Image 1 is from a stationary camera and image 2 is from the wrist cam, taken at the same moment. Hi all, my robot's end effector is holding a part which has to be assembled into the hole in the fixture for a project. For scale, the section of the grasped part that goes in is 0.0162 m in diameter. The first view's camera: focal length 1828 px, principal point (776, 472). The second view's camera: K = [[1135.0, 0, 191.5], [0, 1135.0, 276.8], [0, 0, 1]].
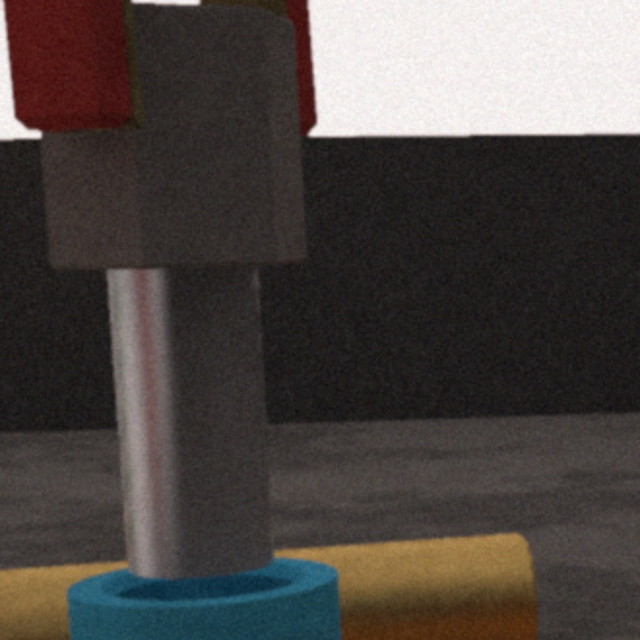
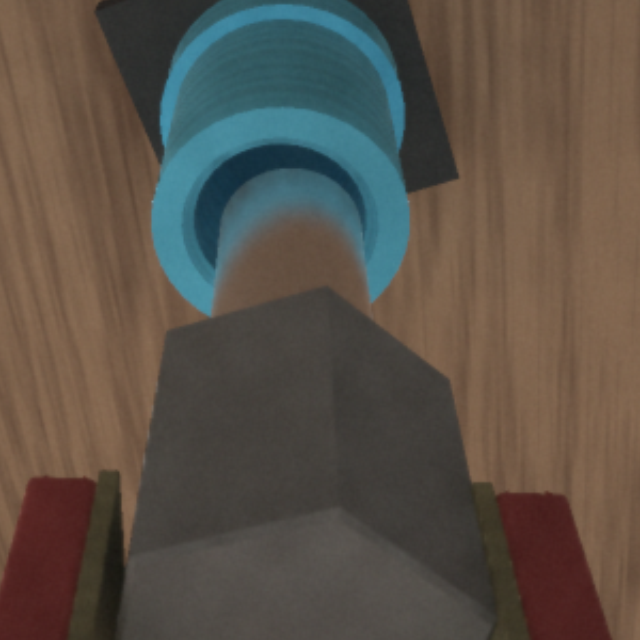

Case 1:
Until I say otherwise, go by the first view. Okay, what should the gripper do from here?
It's lined up and straight, so guide it straight in.
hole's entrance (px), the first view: (205, 580)
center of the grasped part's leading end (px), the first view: (202, 564)
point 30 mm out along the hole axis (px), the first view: (189, 323)
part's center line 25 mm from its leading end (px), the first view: (188, 348)
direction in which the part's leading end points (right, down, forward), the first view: [0.02, 0.99, 0.14]
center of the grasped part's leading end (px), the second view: (290, 232)
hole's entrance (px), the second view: (279, 228)
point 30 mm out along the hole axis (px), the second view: (276, 378)
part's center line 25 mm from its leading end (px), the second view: (291, 356)
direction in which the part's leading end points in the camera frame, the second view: [0.07, -0.51, 0.86]
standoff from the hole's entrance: 2.1 mm
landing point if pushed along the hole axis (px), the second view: (290, 223)
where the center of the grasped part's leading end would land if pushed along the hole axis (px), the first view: (203, 582)

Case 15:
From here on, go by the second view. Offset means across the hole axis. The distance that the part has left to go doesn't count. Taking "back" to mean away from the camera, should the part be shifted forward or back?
back

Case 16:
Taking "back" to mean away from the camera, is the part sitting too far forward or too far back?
too far forward
